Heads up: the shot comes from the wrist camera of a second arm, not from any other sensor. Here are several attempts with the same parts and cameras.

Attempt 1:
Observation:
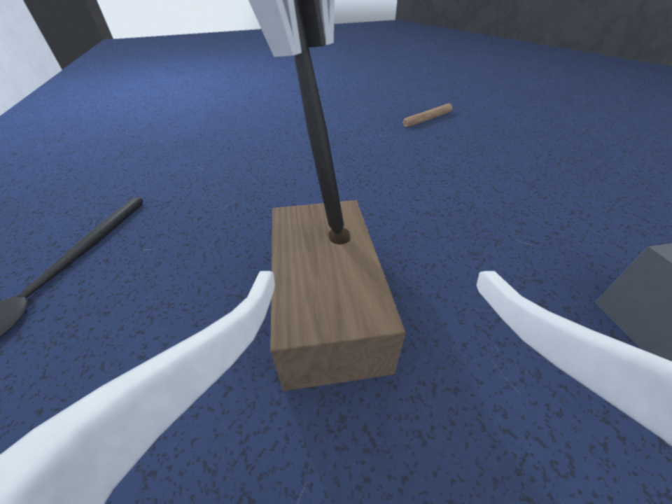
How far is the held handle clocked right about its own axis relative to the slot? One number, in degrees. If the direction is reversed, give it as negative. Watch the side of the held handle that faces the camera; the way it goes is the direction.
+19.8
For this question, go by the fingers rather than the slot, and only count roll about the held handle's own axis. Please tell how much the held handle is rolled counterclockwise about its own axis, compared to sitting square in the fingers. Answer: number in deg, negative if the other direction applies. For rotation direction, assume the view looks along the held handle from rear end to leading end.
-16.5
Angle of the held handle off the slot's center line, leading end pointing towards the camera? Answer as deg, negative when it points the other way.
+2.7
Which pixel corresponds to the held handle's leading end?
(337, 230)
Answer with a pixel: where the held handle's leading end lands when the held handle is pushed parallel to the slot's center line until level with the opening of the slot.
(337, 234)
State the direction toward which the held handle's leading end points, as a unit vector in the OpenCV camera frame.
[0.17, 0.76, 0.63]

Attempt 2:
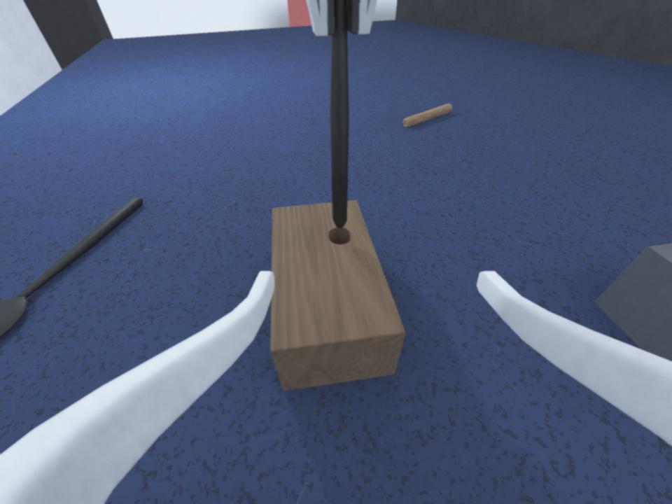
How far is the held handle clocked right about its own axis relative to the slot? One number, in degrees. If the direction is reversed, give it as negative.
0.0
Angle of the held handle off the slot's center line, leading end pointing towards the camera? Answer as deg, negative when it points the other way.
0.0
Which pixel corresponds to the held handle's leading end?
(339, 224)
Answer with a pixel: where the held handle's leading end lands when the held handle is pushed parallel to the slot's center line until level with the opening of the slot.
(339, 235)
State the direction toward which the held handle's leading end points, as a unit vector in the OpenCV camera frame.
[0.02, 0.73, 0.68]

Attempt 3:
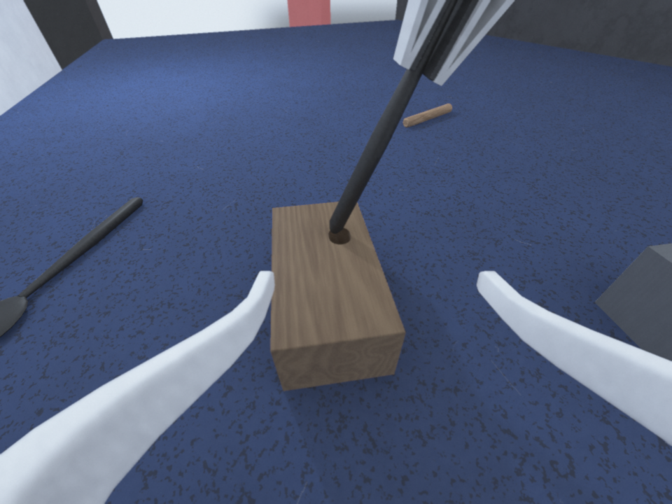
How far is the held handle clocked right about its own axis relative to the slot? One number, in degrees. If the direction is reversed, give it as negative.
+5.6
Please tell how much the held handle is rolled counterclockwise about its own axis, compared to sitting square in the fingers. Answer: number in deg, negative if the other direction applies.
+10.0
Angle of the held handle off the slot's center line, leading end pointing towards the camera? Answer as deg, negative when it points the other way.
+1.6
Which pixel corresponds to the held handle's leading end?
(333, 230)
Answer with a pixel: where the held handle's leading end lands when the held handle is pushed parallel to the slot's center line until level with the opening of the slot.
(333, 231)
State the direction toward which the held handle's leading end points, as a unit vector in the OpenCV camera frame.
[-0.38, 0.70, 0.61]

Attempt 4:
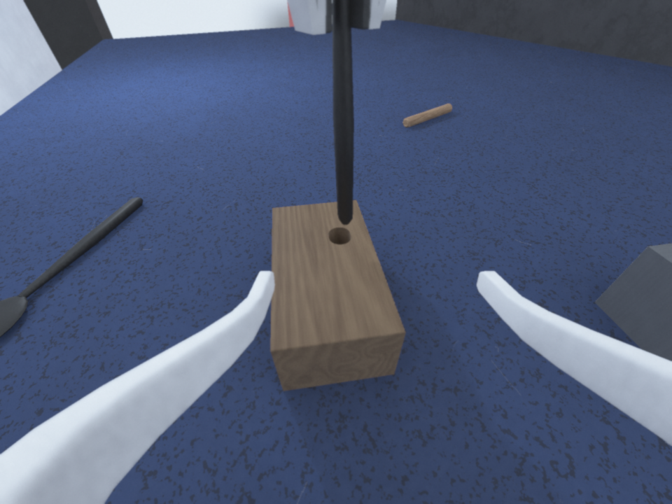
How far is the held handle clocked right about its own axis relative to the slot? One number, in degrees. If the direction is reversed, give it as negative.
+0.4
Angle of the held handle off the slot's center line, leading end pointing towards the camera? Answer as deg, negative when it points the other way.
-10.2
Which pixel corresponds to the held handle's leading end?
(345, 220)
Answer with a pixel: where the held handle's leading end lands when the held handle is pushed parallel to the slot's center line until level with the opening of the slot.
(344, 238)
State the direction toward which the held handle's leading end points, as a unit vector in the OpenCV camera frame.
[0.05, 0.60, 0.80]

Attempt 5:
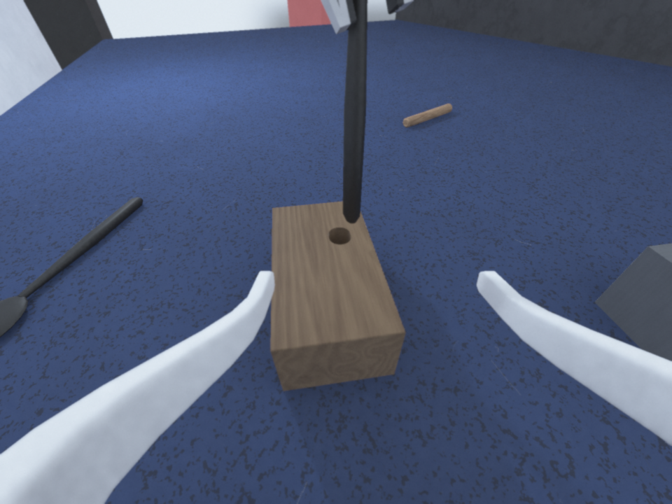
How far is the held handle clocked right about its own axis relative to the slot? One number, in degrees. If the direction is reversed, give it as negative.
+29.8
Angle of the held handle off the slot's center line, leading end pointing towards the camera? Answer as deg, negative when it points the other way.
+2.6
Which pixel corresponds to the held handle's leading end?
(351, 220)
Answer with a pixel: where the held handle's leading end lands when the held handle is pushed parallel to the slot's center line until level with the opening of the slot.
(350, 234)
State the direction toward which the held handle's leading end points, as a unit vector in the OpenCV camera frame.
[0.01, 0.76, 0.65]

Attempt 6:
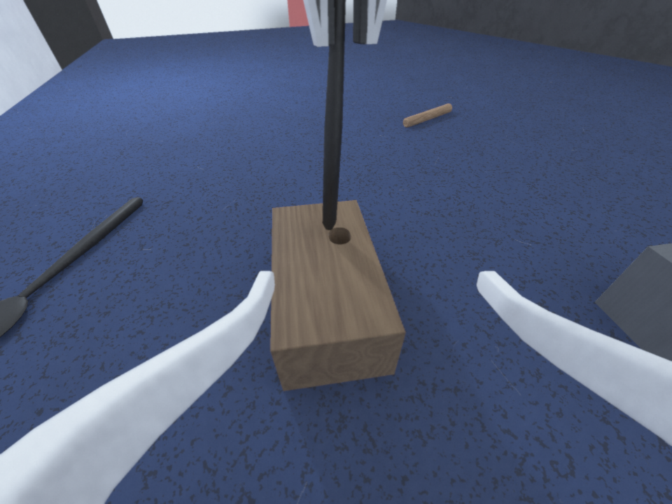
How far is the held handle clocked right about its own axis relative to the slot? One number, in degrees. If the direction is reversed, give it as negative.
-16.7
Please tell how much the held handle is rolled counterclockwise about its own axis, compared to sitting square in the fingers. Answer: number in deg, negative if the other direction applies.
-18.2
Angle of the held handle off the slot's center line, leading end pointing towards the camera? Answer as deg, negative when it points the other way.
-1.0
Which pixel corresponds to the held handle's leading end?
(329, 226)
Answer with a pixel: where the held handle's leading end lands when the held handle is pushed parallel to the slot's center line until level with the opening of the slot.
(329, 232)
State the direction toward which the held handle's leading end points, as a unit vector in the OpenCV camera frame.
[-0.04, 0.72, 0.69]
